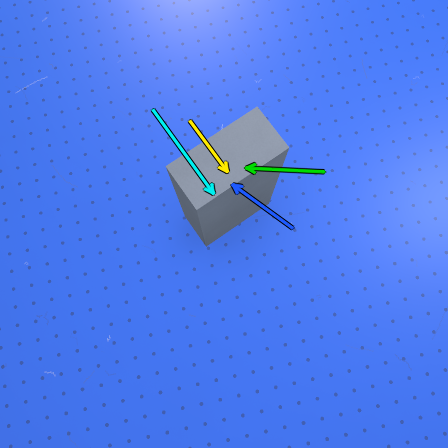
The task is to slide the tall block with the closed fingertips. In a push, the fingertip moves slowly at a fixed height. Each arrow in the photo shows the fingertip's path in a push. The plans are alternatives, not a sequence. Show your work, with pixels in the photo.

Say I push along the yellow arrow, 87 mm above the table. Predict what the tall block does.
Center of mass: [227, 188]
Path: [190, 121] to [227, 171]
The push is 87 mm up, and the edge of the base is 13 mm past the center of mass.
Tipping takes table friction over about 0.1, and most tables have more.
Answer: It starts to tip over.

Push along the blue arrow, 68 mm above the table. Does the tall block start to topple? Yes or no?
Center of mass: [227, 188]
Path: [292, 227] to [233, 184]
The push is 68 mm up, and the edge of the base is 14 mm past the center of mass.
Tipping takes table friction over about 0.2, and most tables have more.
Answer: Yes
